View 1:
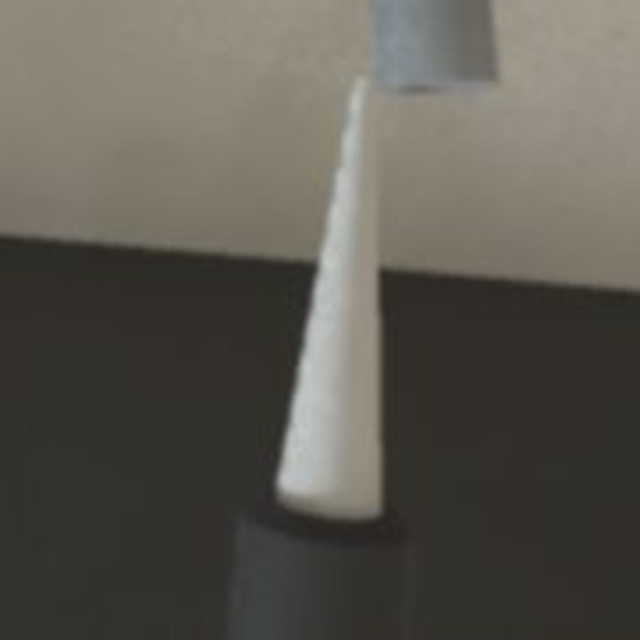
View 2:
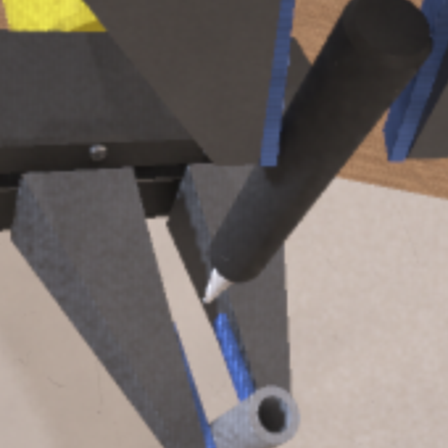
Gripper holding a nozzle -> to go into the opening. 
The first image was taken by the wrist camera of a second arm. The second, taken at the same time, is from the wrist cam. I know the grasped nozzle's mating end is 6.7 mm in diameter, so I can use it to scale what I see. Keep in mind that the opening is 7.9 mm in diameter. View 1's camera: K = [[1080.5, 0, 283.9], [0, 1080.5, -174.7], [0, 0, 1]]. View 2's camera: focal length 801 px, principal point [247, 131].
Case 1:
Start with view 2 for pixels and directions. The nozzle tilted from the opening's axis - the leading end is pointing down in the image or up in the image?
Up
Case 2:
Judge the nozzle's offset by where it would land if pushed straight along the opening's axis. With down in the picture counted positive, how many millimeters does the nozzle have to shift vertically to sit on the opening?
22 mm
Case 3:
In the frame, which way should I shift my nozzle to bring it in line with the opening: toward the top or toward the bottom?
bottom
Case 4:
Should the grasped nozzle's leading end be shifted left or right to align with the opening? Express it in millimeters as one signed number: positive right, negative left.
17
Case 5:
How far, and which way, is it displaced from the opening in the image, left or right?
17 mm left
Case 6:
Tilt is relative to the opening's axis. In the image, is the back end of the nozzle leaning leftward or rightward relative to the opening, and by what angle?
Leftward, 8°
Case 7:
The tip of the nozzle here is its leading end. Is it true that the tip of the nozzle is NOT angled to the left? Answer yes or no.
yes
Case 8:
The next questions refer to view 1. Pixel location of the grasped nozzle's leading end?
[365, 79]
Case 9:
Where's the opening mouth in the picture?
[437, 89]
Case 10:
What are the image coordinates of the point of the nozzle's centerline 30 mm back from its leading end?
[323, 557]
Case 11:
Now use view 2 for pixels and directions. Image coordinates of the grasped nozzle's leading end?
[207, 299]
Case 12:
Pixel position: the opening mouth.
[274, 414]
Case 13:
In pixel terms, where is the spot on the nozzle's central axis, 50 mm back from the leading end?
[268, 207]
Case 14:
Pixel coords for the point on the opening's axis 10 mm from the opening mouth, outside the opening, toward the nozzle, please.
[294, 402]
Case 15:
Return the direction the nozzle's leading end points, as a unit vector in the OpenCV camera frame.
[-0.25, 0.48, 0.84]
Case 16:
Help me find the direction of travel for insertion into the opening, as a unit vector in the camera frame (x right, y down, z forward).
[-0.38, 0.51, 0.77]
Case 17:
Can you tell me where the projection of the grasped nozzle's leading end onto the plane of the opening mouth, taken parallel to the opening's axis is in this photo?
[203, 303]
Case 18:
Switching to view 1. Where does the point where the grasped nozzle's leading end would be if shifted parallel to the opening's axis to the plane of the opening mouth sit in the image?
[363, 49]
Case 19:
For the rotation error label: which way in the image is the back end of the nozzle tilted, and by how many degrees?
Left, 8°
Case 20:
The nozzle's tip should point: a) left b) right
a
